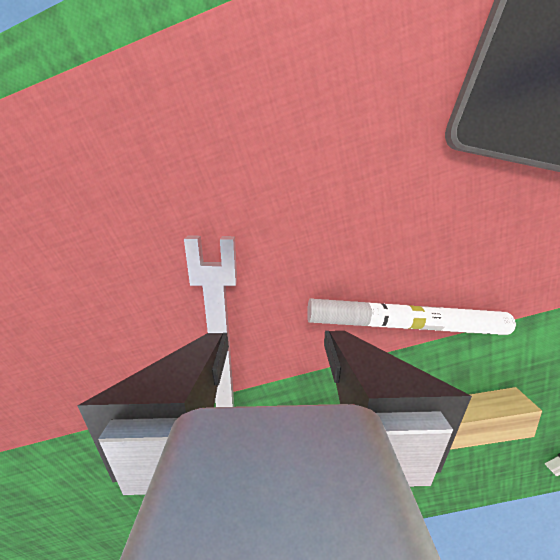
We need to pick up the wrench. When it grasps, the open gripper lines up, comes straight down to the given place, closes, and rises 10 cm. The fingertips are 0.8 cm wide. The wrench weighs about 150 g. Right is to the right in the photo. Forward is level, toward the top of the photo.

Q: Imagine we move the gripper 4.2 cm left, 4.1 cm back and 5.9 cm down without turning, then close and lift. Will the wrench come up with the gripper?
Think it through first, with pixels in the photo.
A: Open fingertips: [187, 336] and [247, 335]
Their height above the table: 0.5 cm
Way in: clear.
The fingers overlap it by 0.3 cm from their tips.
Width at the pads: 1.3 cm
Once gripped, the pads press on it head-on.
Weight: about 150 g
Center of mass: [219, 335], 0.0 cm horizontally from the middle of where it's gripped
The pads can hold that.
Answer: Yes
